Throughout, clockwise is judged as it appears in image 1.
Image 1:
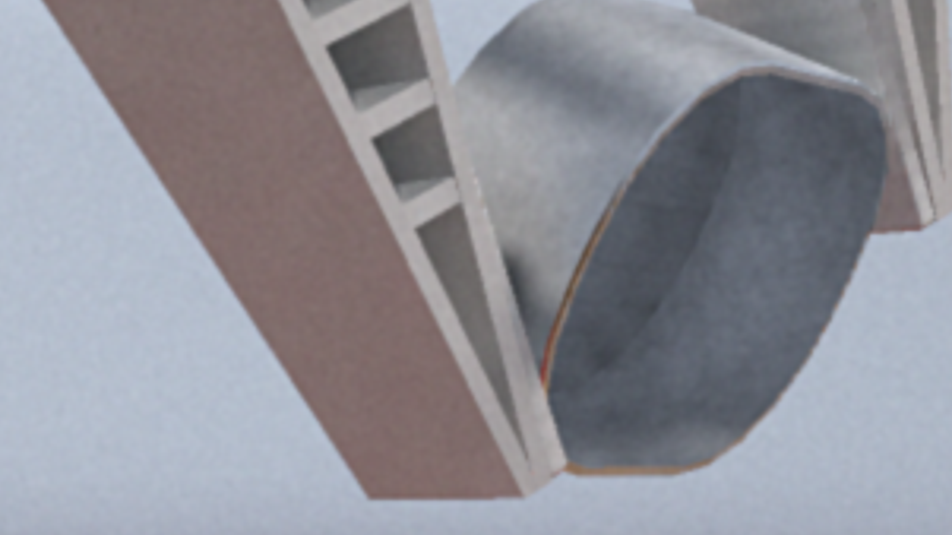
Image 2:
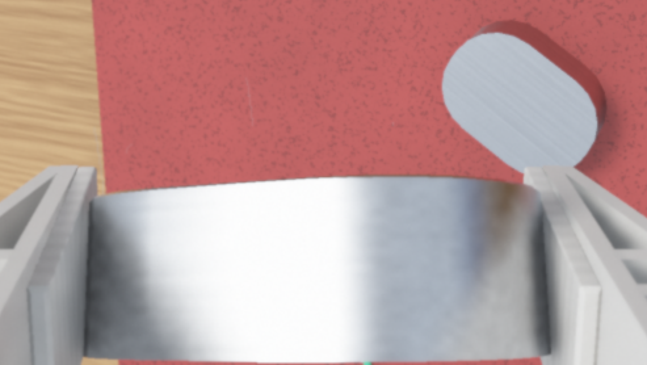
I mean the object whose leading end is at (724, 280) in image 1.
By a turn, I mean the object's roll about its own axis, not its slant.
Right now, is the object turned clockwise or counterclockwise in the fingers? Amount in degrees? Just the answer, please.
28° clockwise

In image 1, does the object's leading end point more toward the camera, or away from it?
Toward
